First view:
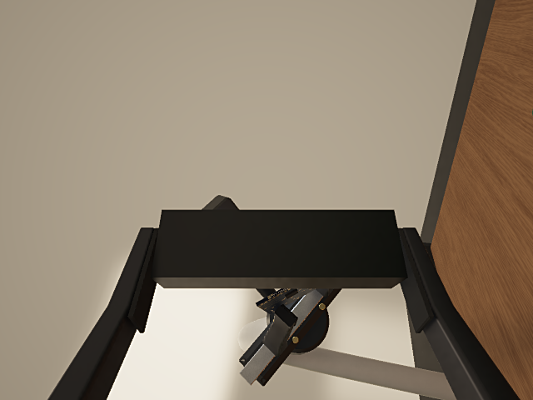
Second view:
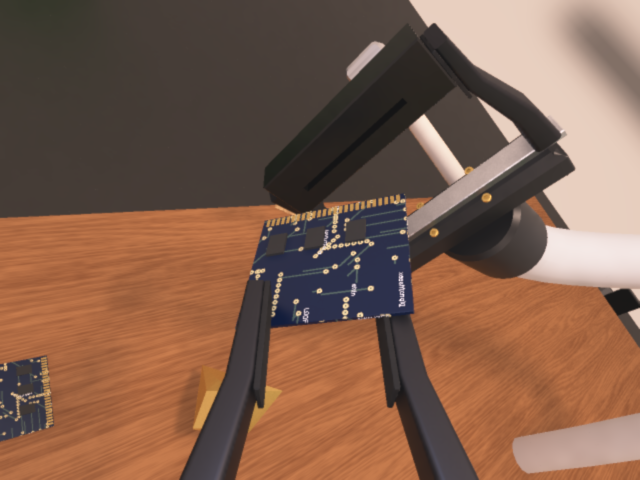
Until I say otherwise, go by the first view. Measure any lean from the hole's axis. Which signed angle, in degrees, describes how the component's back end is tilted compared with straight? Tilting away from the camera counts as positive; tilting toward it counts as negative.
+6°
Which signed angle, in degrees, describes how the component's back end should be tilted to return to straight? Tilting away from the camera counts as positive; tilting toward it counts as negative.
-6°
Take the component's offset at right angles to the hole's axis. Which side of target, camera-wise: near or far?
Far.
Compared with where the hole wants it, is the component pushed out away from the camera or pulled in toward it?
Pushed out
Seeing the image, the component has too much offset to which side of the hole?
The right
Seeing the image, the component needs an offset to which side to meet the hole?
The left
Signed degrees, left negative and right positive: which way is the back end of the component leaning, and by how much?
+6°
